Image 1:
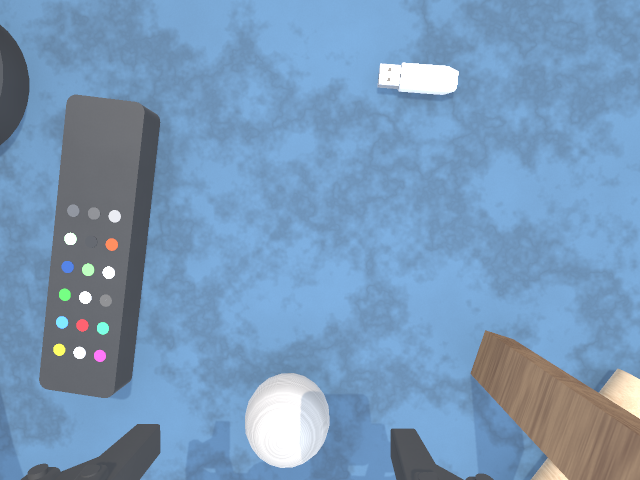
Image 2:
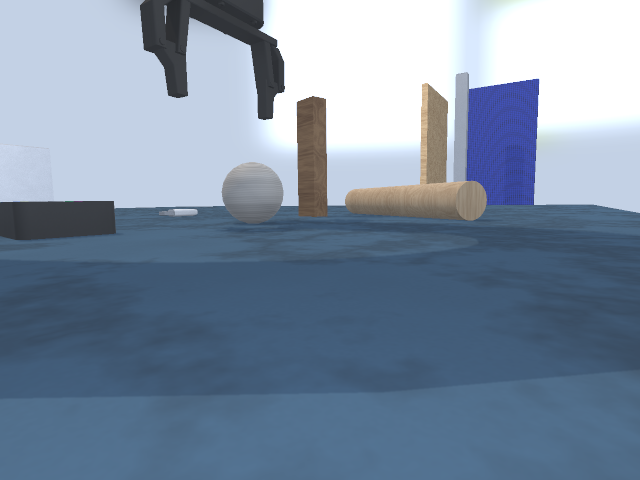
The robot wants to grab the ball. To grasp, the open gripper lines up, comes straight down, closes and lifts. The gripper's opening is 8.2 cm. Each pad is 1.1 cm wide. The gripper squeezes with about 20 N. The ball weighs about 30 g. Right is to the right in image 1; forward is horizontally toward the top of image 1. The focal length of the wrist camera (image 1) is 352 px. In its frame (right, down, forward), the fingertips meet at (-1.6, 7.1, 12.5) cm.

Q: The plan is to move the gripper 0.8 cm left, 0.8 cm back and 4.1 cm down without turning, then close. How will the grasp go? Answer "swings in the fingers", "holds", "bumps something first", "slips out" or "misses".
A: misses
